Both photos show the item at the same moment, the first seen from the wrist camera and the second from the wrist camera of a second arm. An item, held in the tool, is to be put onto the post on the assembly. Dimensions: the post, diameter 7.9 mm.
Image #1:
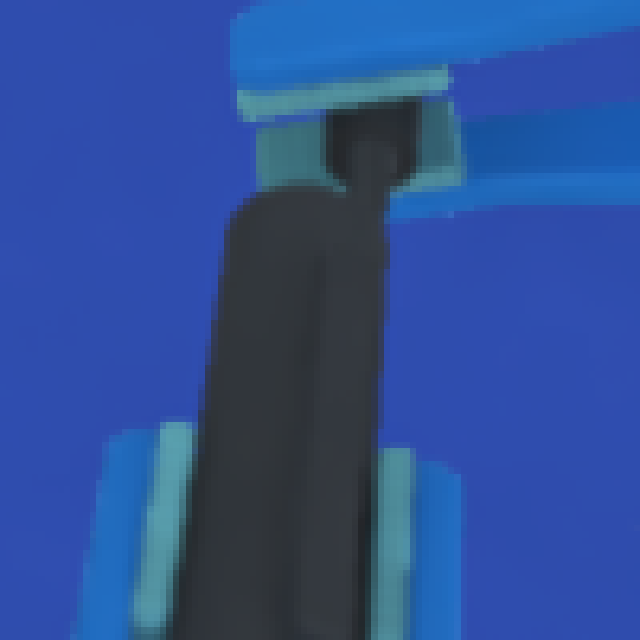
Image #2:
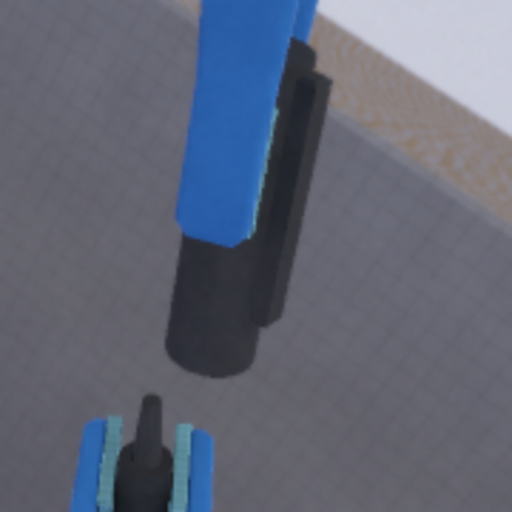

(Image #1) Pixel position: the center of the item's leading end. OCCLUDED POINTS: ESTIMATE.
(307, 243)
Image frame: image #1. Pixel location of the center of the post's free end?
(365, 247)
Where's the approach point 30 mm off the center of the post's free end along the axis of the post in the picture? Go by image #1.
(345, 583)
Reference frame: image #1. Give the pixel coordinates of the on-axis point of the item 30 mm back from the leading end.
(272, 582)
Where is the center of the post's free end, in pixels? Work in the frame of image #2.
(152, 399)
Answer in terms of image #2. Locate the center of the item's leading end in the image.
(209, 351)
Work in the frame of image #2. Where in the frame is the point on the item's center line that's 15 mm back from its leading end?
(228, 248)
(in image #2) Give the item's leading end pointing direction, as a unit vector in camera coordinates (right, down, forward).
[-0.12, 0.87, 0.47]
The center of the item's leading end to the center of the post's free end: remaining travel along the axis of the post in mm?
6.2 mm
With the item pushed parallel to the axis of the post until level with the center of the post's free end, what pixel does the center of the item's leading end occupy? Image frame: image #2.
(204, 391)
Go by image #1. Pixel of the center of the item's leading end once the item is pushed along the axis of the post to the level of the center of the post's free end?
(312, 182)
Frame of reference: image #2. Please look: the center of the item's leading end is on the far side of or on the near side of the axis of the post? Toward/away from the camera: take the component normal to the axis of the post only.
Far side
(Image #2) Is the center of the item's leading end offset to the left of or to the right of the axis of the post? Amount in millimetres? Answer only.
Right, 6.4 mm
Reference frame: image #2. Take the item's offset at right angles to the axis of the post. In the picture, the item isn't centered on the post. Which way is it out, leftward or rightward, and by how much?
Rightward, 6.4 mm
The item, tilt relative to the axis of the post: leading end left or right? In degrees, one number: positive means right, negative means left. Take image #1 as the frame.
1
